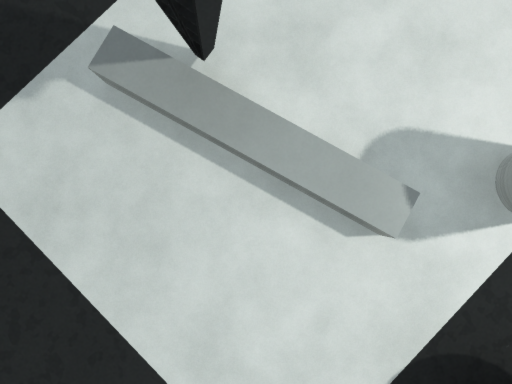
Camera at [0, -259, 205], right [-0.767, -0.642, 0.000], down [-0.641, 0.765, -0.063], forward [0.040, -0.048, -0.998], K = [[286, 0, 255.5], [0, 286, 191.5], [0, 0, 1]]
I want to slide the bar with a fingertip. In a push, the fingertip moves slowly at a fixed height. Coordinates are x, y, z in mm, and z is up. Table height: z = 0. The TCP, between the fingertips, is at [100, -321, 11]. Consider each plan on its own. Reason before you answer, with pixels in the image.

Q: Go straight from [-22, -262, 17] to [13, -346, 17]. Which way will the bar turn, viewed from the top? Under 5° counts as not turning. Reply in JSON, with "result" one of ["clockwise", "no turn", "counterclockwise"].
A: Center of mass: [251, 134]
Path: [286, 228] to [324, 99]
Looking along the push, its line passes 40 mm right of the center of mass.
Pushing on the right turns it counterclockwise.
Answer: {"result": "counterclockwise"}

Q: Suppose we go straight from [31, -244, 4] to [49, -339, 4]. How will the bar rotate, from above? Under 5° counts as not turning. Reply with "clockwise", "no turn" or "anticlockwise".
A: Center of mass: [251, 134]
Path: [209, 199] to [276, 82]
Looking along the push, its line passes 5 mm left of the center of mass.
Pushing on the left turns it clockwise.
Answer: clockwise

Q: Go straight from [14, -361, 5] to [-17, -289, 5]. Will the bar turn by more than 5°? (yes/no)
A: Center of mass: [251, 134]
Path: [332, 89] to [302, 193]
Looking along the push, its line passes 46 mm left of the center of mass.
Pushing on the left turns it clockwise.
Answer: yes

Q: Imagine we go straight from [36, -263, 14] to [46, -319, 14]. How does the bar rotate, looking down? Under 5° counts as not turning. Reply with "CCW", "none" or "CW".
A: Center of mass: [251, 134]
Path: [220, 171] to [260, 99]
Looking along the push, its line passes 6 mm left of the center of mass.
Pushing on the left turns it clockwise.
Answer: CW

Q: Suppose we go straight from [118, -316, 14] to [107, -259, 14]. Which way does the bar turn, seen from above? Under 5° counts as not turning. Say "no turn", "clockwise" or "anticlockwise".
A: Center of mass: [251, 134]
Path: [179, 38] to [136, 110]
Looking along the push, its line passes 77 mm right of the center of mass.
Pushing on the right turns it counterclockwise.
Answer: anticlockwise

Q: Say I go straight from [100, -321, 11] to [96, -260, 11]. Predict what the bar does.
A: Center of mass: [251, 134]
Path: [204, 51] to [151, 120]
Looking along the push, its line passes 62 mm right of the center of mass.
Pushing on the right turns it counterclockwise.
Answer: It slides, and turns counterclockwise by about 20° (seen from above).
